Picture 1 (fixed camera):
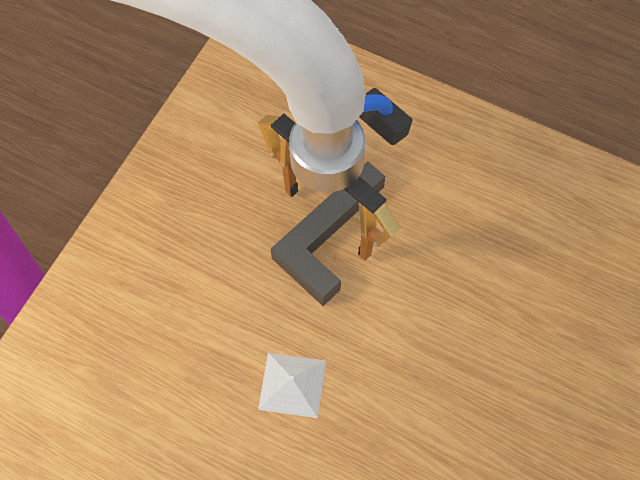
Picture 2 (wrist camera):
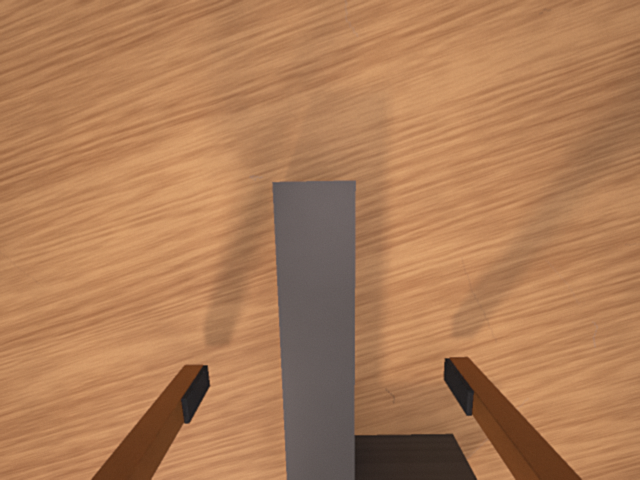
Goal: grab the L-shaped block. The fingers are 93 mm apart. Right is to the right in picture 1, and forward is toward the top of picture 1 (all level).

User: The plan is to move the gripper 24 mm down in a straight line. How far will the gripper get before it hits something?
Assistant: About 11 mm
